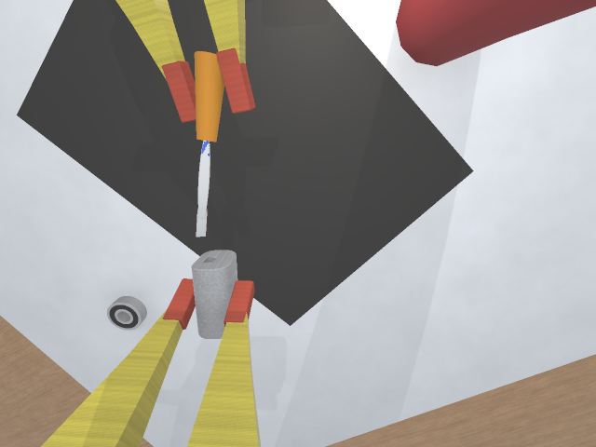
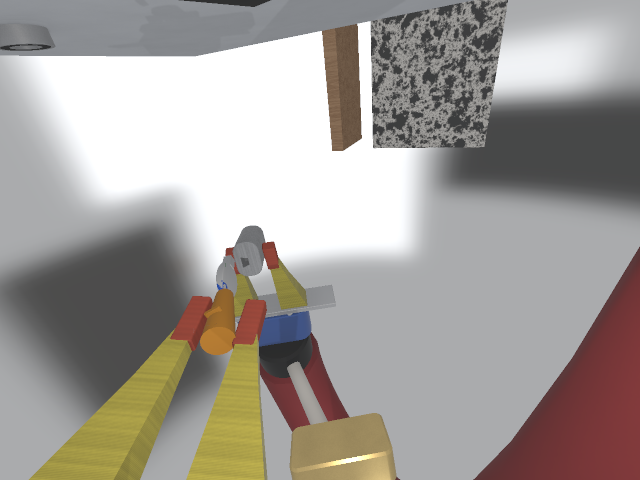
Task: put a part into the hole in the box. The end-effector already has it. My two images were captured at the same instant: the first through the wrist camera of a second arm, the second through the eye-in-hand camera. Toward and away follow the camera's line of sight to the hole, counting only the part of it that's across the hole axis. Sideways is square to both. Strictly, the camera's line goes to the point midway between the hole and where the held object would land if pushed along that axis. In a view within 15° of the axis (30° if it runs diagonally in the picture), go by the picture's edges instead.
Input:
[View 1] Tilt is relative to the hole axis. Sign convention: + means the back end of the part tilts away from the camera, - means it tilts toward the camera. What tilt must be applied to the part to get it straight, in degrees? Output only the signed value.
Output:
+3
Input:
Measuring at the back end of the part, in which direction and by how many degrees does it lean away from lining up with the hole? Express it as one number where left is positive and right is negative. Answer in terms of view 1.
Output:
-8°
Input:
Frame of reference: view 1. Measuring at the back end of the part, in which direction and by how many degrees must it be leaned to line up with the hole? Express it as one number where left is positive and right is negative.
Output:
+8°
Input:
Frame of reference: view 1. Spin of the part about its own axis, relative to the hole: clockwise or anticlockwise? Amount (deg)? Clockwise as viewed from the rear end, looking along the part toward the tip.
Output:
anticlockwise, 17 degrees
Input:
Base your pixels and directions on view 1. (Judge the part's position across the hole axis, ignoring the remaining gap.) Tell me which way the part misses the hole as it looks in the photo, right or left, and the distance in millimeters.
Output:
Left, 3.0 millimeters
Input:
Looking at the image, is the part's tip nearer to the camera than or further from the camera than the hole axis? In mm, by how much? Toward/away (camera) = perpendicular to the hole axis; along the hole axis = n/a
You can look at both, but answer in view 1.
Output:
further, 9.9 mm
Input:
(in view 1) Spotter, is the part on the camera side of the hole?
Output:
No
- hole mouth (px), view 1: [210, 259]
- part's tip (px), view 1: [201, 234]
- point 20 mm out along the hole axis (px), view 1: [206, 218]
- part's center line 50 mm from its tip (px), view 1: [207, 128]
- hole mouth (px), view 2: [245, 262]
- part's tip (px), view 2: [229, 259]
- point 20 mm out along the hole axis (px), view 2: [240, 276]
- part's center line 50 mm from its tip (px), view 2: [223, 301]
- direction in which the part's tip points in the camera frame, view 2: [-0.22, -0.35, 0.91]
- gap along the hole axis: 9.7 mm
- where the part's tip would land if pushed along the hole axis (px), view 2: [232, 252]
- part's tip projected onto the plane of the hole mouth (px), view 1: [202, 253]
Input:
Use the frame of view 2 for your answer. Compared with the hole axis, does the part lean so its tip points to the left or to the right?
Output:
left
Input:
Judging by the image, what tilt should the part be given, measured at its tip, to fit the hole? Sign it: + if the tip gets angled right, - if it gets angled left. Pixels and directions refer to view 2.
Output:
7°
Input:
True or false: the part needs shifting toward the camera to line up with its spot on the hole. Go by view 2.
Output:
False
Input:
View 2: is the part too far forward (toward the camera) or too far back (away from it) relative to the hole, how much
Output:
too far forward, 3.4 mm
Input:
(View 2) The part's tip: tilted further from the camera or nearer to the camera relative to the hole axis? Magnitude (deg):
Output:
further, 4 degrees
